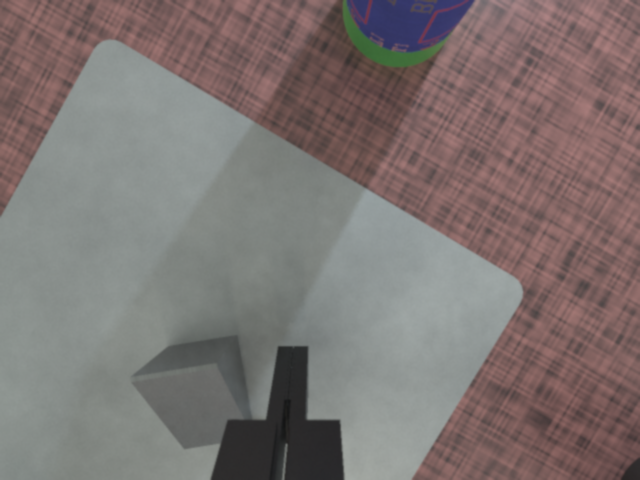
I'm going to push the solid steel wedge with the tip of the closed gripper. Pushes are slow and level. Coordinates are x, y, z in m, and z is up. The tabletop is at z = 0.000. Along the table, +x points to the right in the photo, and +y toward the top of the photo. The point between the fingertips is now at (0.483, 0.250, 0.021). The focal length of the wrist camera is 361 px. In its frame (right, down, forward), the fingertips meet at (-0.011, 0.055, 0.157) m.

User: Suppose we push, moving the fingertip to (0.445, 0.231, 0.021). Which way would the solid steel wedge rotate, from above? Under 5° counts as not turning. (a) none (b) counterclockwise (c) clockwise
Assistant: c
